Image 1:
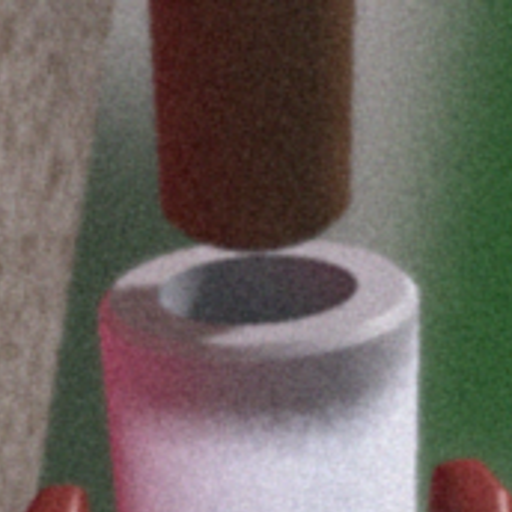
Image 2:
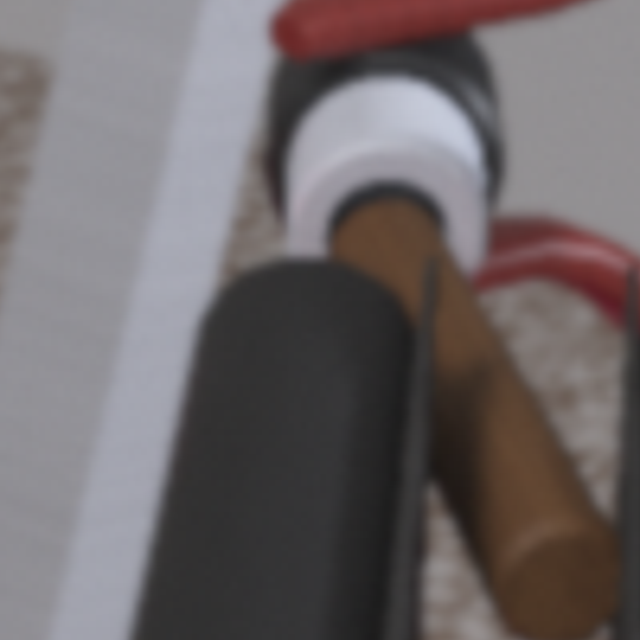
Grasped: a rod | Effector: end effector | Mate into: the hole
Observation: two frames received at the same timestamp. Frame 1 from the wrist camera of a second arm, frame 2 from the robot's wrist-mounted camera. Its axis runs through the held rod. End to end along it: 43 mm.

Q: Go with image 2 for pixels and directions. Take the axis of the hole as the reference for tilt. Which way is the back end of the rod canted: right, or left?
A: It's canted right.
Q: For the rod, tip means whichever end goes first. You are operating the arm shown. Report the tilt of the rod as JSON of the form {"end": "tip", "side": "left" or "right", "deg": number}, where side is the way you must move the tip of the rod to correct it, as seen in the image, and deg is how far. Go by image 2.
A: {"end": "tip", "side": "right", "deg": 10}
